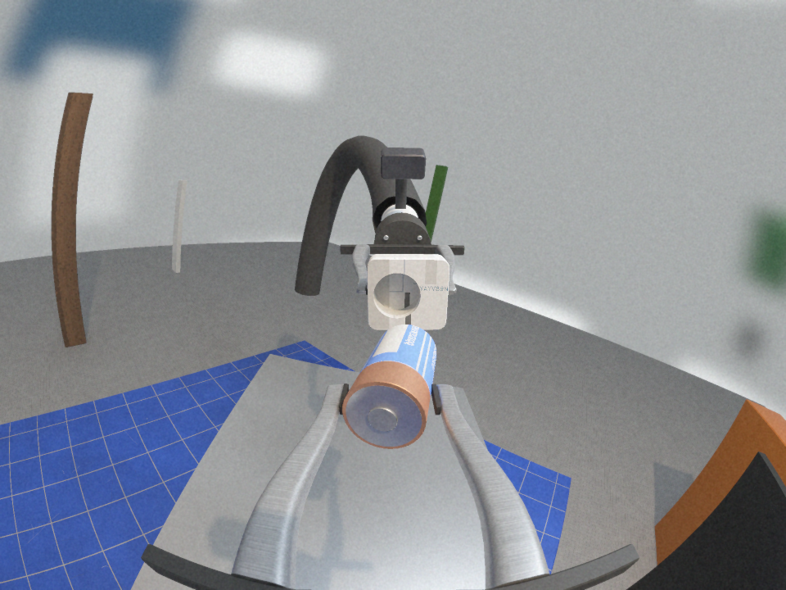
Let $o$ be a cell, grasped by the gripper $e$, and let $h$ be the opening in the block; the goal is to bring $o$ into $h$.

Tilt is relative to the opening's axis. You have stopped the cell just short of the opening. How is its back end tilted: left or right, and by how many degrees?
Left, 10.9°
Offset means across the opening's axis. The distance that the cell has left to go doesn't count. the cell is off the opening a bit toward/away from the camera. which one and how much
away, 14 mm
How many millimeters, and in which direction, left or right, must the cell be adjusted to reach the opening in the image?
3 mm, left
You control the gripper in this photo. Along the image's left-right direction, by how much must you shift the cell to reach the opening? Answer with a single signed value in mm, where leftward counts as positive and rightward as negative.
+3 mm
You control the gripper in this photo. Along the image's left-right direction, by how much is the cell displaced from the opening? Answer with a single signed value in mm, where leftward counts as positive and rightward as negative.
-3 mm
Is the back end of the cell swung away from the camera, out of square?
No
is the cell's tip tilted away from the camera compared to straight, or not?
yes
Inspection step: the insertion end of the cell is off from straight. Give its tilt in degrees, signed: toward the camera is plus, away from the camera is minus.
-4.5°
